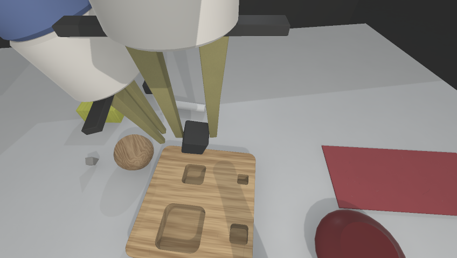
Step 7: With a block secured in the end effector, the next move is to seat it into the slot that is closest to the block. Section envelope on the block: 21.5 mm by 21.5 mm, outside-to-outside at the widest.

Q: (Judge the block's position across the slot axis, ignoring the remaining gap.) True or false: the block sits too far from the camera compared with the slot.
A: False
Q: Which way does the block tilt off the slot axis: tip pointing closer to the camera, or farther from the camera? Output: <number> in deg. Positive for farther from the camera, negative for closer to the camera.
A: 22
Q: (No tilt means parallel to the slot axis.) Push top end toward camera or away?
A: away
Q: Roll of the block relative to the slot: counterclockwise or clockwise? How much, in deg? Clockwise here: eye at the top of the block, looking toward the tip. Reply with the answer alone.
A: Counterclockwise, 8°
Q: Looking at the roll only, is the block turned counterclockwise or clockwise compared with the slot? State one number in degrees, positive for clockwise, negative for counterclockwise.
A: -8
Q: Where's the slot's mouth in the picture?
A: [194, 174]
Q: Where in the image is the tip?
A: [193, 143]
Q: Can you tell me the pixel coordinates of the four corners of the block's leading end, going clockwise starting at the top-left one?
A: [183, 133], [203, 135], [202, 154], [181, 152]
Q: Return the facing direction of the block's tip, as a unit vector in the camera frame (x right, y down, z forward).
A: [-0.26, 0.35, 0.90]
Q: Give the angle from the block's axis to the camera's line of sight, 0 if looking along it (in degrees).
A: 18°
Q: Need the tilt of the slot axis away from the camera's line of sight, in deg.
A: 28°
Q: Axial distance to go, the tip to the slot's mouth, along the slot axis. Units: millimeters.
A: Can't tell exactly at this size: about 47 to 75 mm. A closer look would help.
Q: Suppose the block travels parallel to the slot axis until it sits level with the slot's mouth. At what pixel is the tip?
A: [200, 174]
